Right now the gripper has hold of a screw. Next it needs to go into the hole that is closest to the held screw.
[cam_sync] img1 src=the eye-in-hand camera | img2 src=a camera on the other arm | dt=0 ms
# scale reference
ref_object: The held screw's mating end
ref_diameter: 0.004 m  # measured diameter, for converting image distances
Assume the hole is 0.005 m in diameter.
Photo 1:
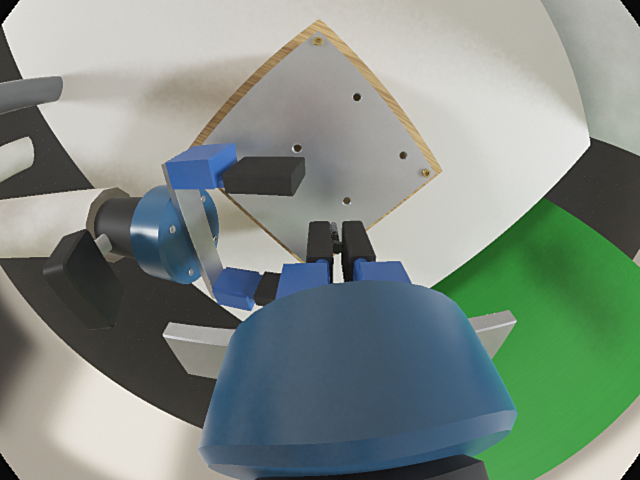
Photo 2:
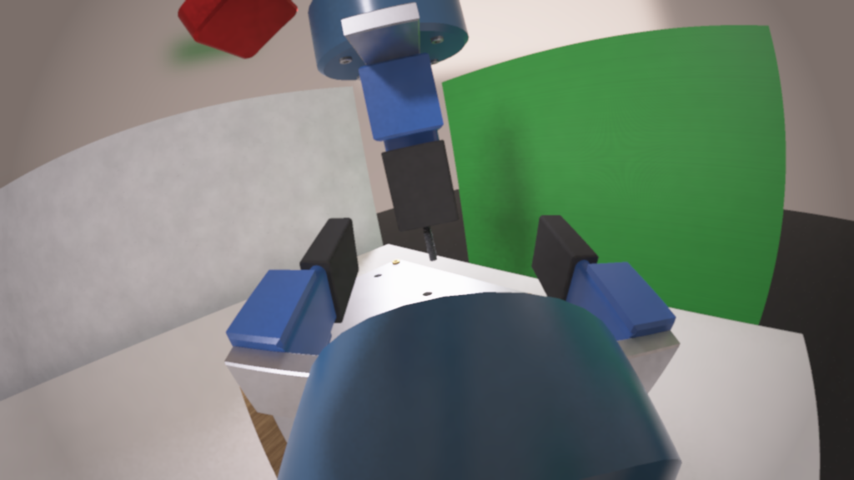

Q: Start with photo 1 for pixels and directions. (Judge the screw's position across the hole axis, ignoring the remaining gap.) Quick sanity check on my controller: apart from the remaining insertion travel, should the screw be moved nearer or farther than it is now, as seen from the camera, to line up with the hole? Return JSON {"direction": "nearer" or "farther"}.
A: {"direction": "nearer"}

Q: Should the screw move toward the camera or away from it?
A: toward

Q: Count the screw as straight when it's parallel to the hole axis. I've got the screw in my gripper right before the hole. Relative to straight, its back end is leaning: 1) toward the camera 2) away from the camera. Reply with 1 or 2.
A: 1

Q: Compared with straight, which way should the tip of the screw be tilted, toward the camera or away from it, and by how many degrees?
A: Toward the camera, 2°

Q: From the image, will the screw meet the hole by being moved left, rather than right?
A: No
